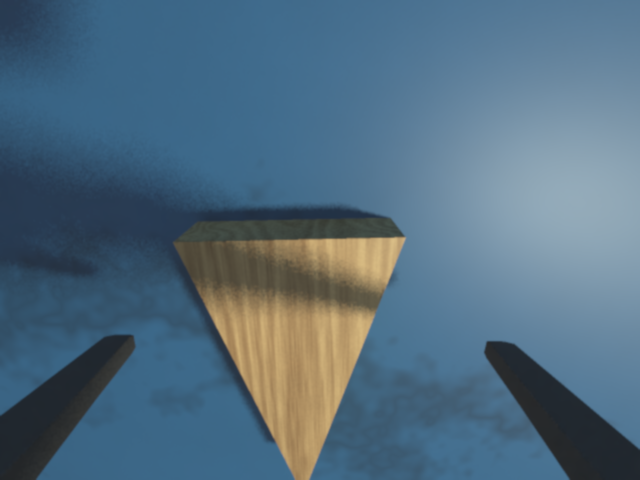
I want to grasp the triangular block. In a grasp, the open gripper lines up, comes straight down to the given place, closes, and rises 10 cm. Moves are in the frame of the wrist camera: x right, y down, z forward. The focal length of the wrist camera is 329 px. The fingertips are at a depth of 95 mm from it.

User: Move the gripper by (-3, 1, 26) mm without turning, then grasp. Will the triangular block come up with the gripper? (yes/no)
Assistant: yes

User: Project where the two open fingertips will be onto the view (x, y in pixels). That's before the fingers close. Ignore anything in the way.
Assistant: (165, 323) and (440, 328)

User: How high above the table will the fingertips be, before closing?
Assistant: 8 mm

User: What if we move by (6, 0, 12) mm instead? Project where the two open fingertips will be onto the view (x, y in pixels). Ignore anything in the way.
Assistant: (175, 329) and (485, 335)

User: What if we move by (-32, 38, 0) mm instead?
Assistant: (22, 474) and (375, 477)
